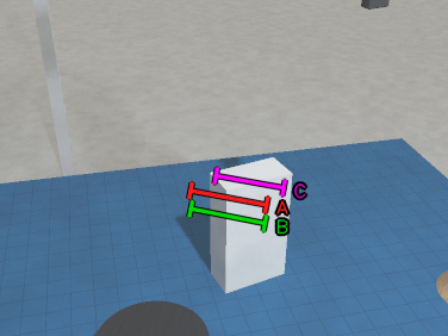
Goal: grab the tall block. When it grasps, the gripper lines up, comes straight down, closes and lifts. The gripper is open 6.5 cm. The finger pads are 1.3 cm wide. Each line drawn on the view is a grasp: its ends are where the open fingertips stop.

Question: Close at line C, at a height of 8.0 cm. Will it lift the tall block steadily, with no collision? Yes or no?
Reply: No
